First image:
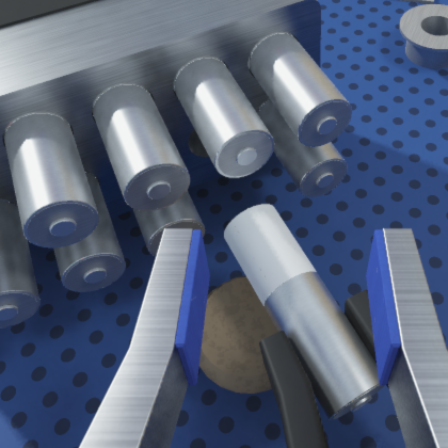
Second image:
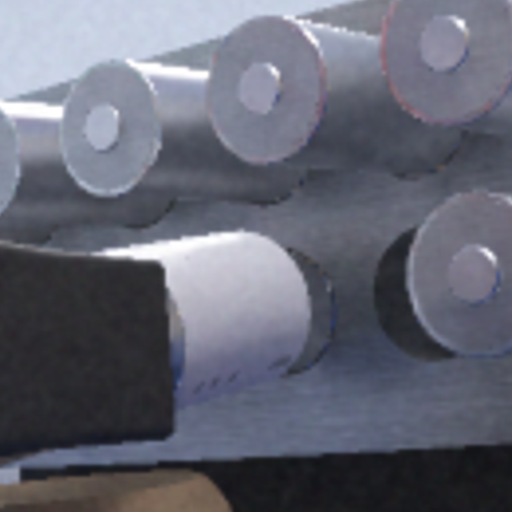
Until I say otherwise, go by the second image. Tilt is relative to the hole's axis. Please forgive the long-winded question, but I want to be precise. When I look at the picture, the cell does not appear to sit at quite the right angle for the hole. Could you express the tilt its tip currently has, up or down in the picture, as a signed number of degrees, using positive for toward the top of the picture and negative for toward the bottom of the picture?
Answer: +5°

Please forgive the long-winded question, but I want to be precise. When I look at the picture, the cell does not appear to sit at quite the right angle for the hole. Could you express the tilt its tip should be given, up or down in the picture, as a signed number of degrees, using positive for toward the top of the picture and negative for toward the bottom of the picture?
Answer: -5°

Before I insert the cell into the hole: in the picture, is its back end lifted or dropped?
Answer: Dropped

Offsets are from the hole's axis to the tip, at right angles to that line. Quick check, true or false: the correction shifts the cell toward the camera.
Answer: True

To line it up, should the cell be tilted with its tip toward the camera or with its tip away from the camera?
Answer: Tilt it 4° with its tip toward the camera.

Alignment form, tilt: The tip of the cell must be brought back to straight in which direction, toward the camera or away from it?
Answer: The tip must be brought back 4° toward the camera.

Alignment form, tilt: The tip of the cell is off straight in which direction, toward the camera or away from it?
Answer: The tip is off straight by 4° away from the camera.
